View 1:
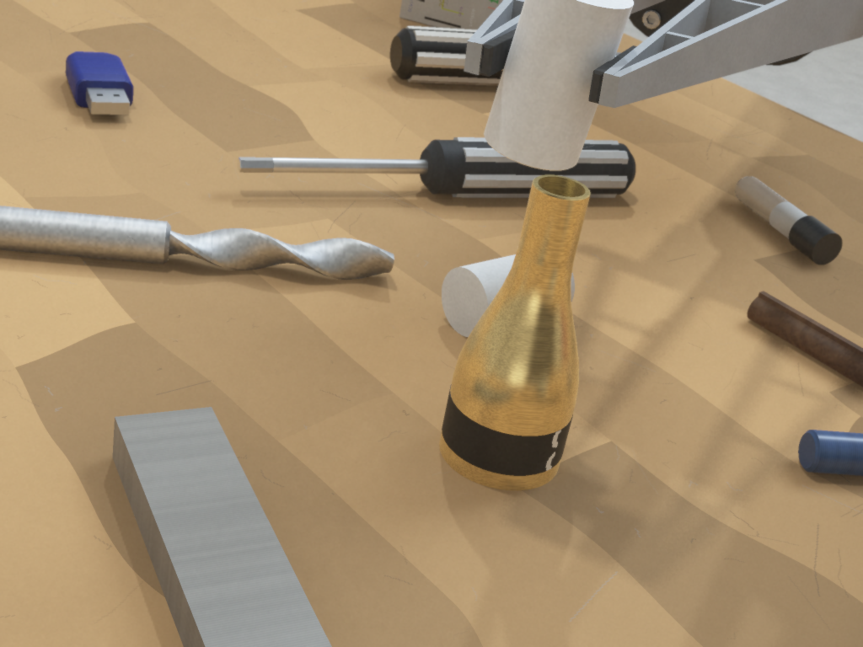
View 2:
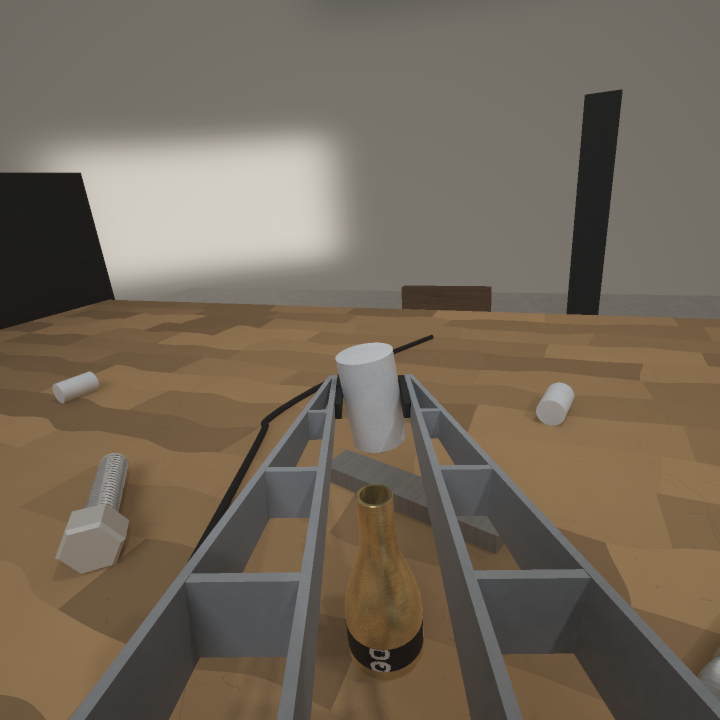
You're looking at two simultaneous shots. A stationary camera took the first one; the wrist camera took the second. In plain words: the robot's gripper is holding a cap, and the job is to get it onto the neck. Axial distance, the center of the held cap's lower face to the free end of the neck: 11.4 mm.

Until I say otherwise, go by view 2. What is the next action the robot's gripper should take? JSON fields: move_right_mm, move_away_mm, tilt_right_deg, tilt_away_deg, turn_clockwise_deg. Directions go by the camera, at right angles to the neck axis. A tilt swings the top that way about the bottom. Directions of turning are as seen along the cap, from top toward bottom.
{"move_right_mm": -3.2, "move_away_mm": -14.8, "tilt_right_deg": 6, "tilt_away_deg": 0, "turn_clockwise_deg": 0}
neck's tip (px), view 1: (561, 186)
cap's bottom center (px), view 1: (530, 147)
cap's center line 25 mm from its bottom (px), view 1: (572, 19)
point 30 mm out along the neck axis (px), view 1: (596, 39)
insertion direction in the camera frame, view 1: [-0.17, 0.86, 0.48]
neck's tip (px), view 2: (374, 494)
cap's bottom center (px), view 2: (380, 438)
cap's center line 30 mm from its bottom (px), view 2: (364, 355)
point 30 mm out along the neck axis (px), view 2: (367, 409)
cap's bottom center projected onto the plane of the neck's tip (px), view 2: (382, 467)
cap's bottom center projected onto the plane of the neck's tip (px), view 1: (518, 203)
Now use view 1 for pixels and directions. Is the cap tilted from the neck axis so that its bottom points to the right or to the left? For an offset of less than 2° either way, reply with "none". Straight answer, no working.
left
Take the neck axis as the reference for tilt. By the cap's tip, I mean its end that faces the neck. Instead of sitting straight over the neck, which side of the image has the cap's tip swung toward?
Left
